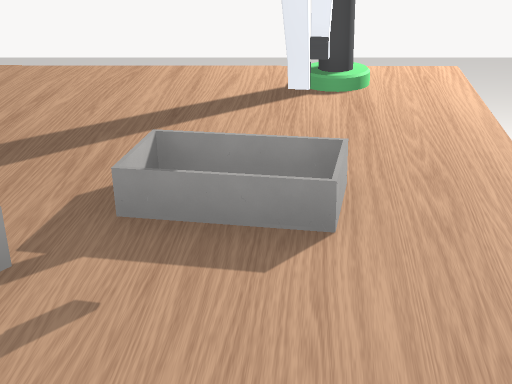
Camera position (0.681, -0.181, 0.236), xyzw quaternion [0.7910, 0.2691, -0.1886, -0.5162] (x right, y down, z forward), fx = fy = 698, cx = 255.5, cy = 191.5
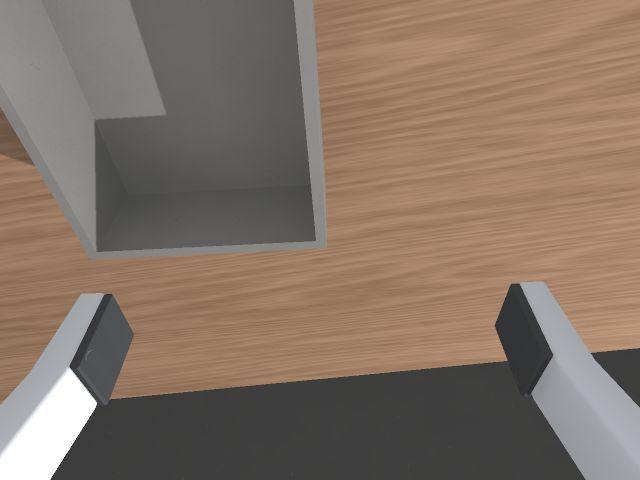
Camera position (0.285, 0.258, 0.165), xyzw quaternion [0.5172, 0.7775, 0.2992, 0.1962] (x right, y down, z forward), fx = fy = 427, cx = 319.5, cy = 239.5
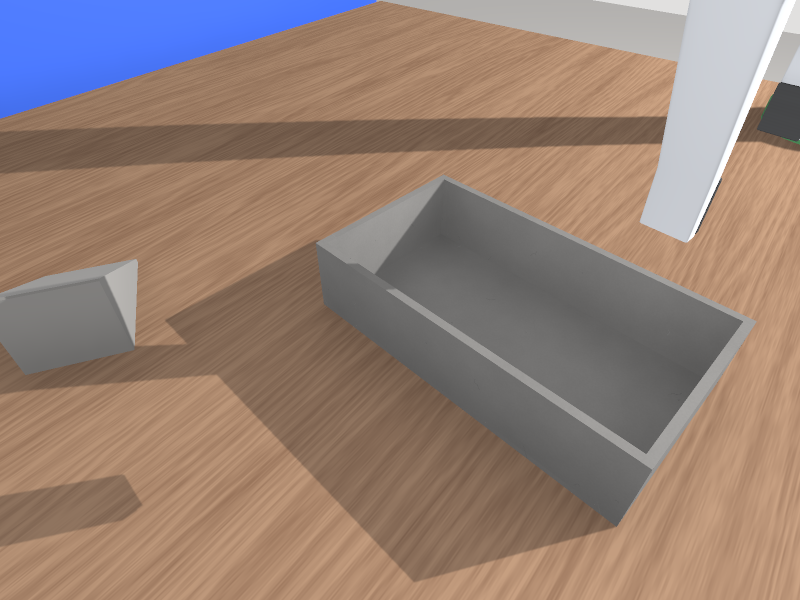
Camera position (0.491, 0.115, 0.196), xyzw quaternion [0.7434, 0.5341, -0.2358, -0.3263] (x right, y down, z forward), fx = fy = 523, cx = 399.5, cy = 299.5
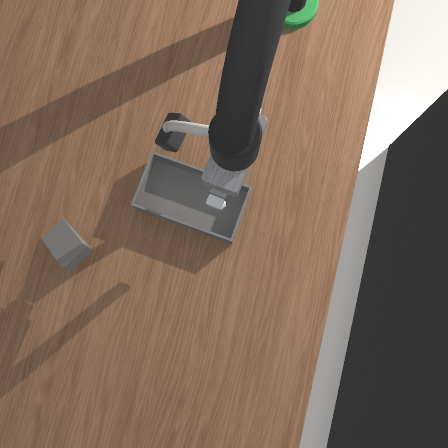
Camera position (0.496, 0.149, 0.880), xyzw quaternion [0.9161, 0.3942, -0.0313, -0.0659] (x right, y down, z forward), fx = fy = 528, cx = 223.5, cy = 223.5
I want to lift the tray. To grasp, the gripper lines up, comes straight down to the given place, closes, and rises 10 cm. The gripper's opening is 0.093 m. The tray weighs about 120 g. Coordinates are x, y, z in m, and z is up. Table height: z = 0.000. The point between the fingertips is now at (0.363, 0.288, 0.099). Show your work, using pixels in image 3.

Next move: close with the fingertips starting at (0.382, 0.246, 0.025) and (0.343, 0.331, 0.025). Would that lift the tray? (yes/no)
Open fingertips: (612, 368) and (706, 272)
Their height above the table: 0.025 m
Way in: clear.
The fingers overlap it by 0.017 m from their tips.
Width at the pads: 0.003 m
Once gripped, the pads press on it head-on.
Weight: about 120 g
Center of mass: (508, 321), 0.071 m horizontally from the middle of where it's gripped
The pads can hold that.
Answer: yes
